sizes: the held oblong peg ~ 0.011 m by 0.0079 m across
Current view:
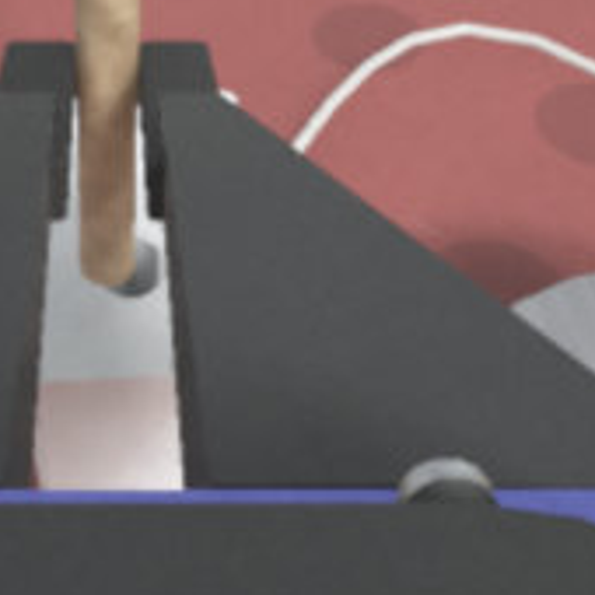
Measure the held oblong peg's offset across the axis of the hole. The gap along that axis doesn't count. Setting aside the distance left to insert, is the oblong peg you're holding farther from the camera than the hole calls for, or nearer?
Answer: Nearer
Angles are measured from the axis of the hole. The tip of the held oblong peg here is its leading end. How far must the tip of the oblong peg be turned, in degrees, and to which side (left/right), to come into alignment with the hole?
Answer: 4 degrees, right
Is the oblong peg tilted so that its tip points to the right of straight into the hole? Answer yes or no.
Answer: no
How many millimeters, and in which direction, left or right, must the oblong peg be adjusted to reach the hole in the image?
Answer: 3 mm, right
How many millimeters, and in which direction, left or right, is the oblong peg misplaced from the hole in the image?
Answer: 3 mm, left
